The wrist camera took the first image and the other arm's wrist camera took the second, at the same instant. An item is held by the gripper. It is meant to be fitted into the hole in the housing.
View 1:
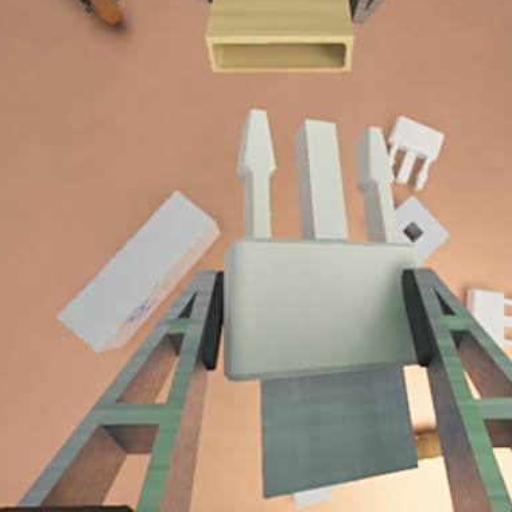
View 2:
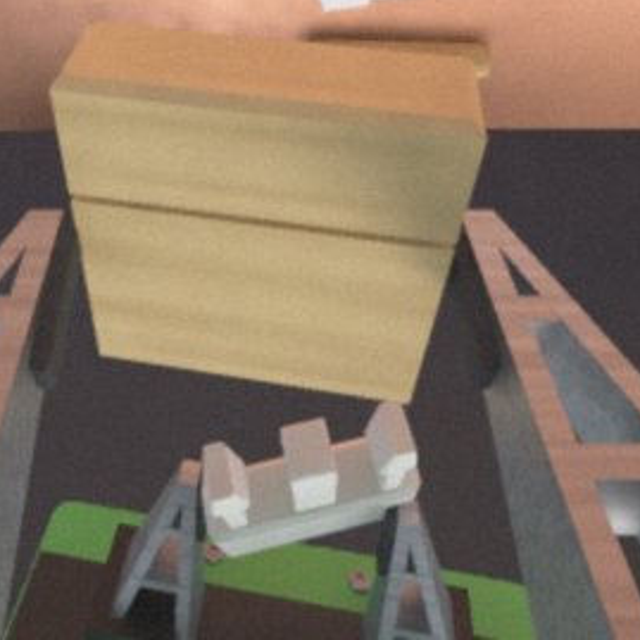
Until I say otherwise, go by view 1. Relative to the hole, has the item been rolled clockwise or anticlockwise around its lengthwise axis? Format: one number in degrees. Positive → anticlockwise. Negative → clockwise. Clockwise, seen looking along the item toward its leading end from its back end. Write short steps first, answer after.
Across its leading end, its midline runs from (246,118) to (374,136)
Matched to the hole, that would run from (245,131) to (381,124)
So it's rolled about 20° clockwise
Final answer: -20
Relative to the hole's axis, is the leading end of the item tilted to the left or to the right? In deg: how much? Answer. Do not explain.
left, 4 deg
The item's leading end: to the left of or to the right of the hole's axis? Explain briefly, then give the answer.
Leading end at (314,128), hole at (280,56)
Gap along the axis ≈ 24.7 mm
Pushed straight in, it lands at (311,56)
Its miss has a component of 31.5 px to the right
Scale that way ≈ 4.08 px/mm
Offset = 31.5 / 4.08 = 7.7 mm
Final answer: right
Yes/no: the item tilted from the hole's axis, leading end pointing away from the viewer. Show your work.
If it were straight, the item would be seen about 45° from end-on
It's seen about 59° from end-on
Its back end leans 59 - 45 = 14° away from the viewer, so its leading end points toward the viewer
Final answer: no
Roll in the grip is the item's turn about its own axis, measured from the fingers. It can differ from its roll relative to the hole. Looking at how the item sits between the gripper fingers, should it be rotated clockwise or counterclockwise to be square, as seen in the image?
Counterclockwise
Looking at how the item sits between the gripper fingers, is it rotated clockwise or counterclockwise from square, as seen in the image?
Clockwise
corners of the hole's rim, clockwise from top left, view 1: (211,43), (347,42), (344,68), (216,69)
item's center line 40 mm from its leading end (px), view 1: (332,330)
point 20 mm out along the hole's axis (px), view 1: (277,112)
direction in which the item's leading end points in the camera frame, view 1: [-0.07, -0.92, 0.39]
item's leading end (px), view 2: (307,448)
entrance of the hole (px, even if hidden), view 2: (256,340)
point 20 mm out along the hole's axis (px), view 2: (253,424)
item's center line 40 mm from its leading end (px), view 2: (311,499)
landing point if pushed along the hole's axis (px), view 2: (322,348)
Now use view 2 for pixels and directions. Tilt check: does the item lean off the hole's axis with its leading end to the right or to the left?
left
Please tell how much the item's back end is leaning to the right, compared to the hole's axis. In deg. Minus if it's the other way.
4
